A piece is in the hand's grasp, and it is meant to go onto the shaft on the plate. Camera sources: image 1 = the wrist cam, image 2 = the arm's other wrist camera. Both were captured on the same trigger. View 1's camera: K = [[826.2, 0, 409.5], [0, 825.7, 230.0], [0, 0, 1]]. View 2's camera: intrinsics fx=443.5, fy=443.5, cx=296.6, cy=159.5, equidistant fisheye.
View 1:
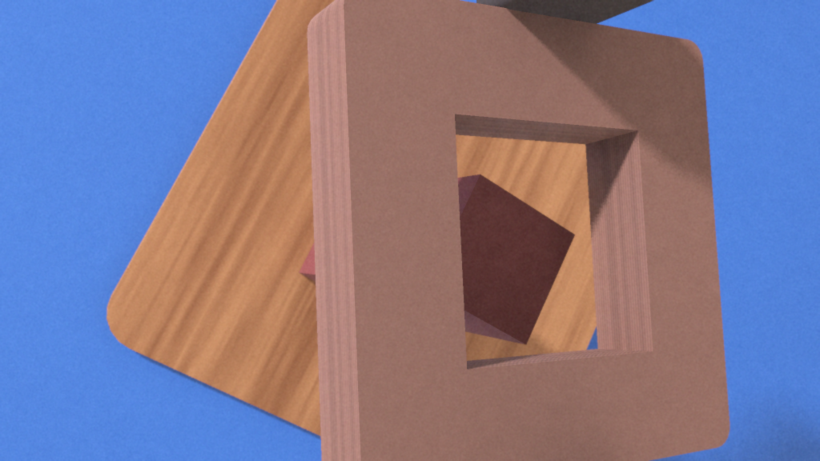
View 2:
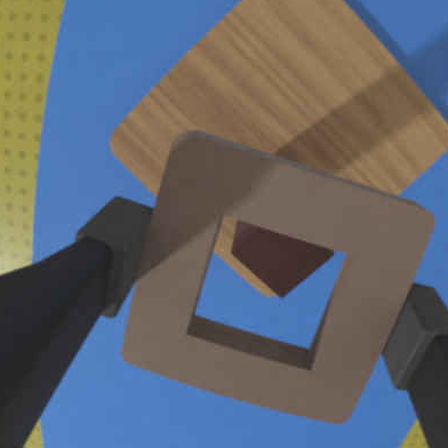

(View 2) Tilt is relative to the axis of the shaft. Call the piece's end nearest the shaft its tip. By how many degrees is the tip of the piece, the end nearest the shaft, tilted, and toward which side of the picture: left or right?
2° to the right

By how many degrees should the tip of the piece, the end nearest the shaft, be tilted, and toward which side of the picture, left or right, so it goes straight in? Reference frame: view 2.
2° to the left

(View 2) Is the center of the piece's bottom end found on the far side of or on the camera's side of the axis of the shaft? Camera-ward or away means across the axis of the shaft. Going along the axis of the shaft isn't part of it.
far side

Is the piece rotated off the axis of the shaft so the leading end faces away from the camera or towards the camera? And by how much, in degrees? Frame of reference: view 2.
away, 8°

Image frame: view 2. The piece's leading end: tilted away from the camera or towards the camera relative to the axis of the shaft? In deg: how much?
away, 8°

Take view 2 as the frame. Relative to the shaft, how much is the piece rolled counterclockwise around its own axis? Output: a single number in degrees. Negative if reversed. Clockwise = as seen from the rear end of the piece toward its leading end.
28
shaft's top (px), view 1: (503, 260)
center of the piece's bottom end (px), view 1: (509, 246)
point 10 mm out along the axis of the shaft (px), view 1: (542, 262)
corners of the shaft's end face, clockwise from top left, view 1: (480, 174), (575, 234), (526, 344), (425, 288)
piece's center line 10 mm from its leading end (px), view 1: (559, 239)
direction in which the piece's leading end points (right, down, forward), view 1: [-0.50, 0.09, 0.86]
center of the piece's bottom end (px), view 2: (270, 281)
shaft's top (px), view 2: (282, 254)
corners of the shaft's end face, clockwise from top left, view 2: (230, 253), (284, 205), (334, 254), (281, 298)
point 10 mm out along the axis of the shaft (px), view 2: (284, 274)
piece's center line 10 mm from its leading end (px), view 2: (268, 298)
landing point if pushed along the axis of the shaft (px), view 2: (270, 265)
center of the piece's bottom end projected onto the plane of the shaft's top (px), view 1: (480, 245)

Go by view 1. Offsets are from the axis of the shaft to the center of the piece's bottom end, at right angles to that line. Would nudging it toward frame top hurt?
Yes

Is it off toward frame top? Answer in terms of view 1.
Yes
